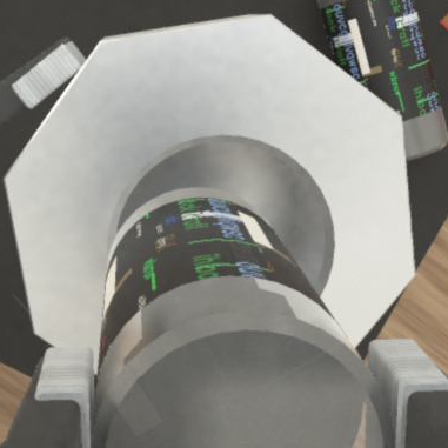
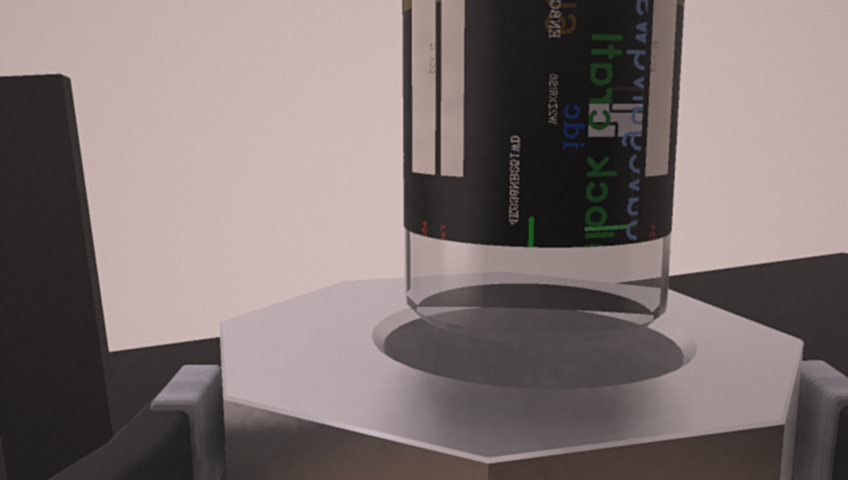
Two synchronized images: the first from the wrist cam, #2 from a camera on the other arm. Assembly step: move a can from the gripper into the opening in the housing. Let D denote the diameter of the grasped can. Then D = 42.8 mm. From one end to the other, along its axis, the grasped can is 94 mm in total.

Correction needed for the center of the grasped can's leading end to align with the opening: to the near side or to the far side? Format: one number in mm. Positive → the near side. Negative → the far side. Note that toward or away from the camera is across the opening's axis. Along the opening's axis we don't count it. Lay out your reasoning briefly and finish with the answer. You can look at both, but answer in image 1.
Image 1: leading end at [195, 272], opening at [221, 248]
Image 2: leading end at [532, 308], opening at [530, 332]
Let g be the gap along the axis, d the offset away from image 1's camera, and s the offset to the right in image 1
s ≈ -7.8 mm
In image 1 it looks 3.1 mm out along the axis: 0.27 g + 0.96 d + 0.06 s = 3.1
In image 2 it looks 4.0 mm out along the axis: 0.96 g - 0.06 d + 0.27 s = 4.0
Solving: g = 6.5 mm, d = 1.9 mm
=> 1.9
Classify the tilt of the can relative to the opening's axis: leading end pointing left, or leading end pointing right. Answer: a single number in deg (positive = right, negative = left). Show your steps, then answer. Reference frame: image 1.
Leading end at [195, 272]
50 mm back along its center line: [214, 347]
If it were straight, that would be at [214, 347]
The difference has a component of 0.0 px left
At about 5.36 px/mm, that's 0.0 / 5.36 = 0.0 mm
Its tail end leans asin(0.0 / 50) = 0° that way
=> 0
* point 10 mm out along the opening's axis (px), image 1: [225, 259]
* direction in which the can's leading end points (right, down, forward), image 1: [-0.02, -0.23, 0.97]
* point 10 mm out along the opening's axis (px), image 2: [531, 277]
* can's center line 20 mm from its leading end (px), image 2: [535, 189]
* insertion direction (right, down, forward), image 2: [0.00, 0.98, 0.17]
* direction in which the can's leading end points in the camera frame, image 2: [0.00, 0.98, 0.17]
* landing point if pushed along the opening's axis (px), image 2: [531, 346]
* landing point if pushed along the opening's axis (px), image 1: [193, 265]
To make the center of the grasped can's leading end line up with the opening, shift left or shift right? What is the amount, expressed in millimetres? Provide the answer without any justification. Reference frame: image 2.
0.3 mm left
